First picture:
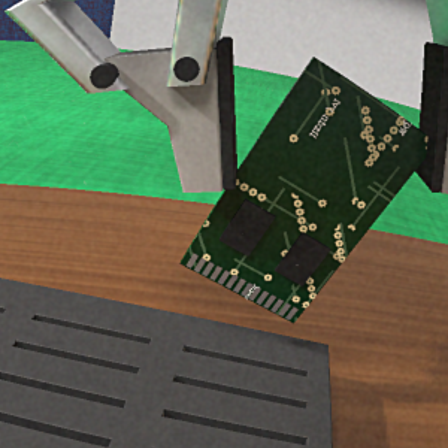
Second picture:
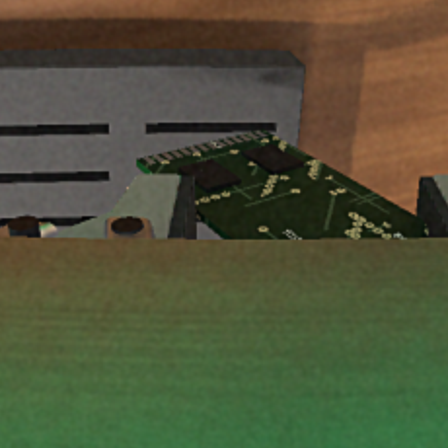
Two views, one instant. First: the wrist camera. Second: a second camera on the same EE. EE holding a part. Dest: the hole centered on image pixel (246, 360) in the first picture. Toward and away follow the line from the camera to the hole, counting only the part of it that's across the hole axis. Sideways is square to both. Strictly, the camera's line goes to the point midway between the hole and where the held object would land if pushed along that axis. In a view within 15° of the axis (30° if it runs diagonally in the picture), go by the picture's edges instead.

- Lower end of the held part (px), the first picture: (238, 293)
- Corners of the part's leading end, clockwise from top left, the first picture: (180, 260), (293, 320), (293, 324), (179, 264)
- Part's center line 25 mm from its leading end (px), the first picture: (300, 206)
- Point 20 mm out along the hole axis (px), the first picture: (263, 290)
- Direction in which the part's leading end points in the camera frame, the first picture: [-0.52, 0.67, 0.53]
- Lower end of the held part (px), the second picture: (201, 146)
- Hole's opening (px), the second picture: (212, 127)
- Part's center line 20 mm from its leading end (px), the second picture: (254, 182)
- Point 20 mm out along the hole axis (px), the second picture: (228, 161)
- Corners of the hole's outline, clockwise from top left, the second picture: (146, 123), (277, 122), (276, 131), (146, 133)
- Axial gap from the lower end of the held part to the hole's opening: 16.8 mm
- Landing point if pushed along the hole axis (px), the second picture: (190, 119)
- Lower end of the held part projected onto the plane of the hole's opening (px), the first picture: (226, 351)

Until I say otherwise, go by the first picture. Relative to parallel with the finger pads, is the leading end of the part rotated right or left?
Left

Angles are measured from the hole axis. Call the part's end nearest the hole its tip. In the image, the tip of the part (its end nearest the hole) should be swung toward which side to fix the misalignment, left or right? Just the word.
right

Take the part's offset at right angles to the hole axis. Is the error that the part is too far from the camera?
Yes

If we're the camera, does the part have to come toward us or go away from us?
toward us

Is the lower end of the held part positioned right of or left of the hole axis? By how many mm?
5.2 mm left

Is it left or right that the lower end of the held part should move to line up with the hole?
Right

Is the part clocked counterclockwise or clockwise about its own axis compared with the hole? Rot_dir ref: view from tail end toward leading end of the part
Counterclockwise

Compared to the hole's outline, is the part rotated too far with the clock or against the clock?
against

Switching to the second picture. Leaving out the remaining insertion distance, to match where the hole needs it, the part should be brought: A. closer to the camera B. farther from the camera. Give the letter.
B
